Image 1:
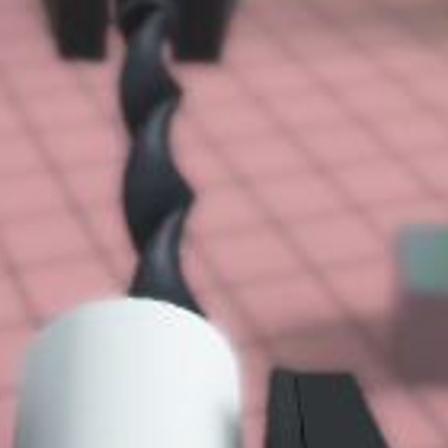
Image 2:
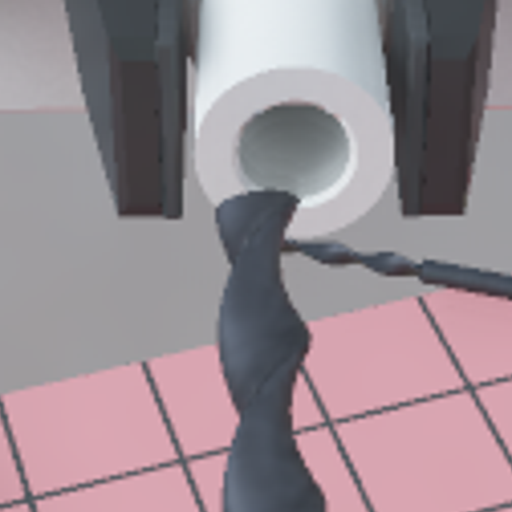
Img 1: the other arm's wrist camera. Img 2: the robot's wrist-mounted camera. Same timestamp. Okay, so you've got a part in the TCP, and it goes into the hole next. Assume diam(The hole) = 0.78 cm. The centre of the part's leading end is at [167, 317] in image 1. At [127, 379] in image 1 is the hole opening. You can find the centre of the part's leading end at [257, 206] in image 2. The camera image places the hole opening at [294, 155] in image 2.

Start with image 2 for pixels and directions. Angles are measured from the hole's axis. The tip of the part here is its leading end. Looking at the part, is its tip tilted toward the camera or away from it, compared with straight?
toward
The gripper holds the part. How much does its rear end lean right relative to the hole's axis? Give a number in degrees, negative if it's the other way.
1
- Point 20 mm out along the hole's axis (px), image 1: [127, 186]
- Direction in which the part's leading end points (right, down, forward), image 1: [0.02, 0.57, -0.82]
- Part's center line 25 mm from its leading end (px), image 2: [272, 464]
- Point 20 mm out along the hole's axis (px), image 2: [302, 330]
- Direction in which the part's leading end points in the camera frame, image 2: [-0.05, -0.63, 0.77]
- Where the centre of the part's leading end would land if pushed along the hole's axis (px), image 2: [256, 158]
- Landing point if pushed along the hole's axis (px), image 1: [169, 382]
